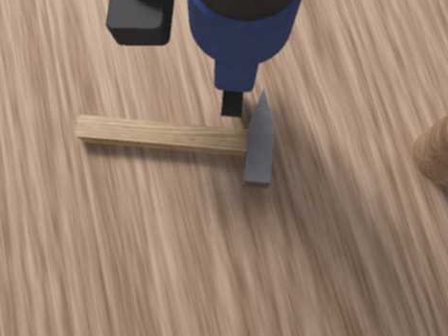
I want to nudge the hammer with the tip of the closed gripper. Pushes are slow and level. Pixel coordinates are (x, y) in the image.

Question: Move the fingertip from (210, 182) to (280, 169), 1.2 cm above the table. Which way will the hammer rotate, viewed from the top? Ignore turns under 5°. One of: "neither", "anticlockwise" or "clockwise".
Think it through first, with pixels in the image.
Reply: In the image, it goes mostly right.
The center of mass is at (248, 145).
The push's line passes below the center of mass.
Pushing right, below the center of mass, turns it counterclockwise.
Answer: anticlockwise
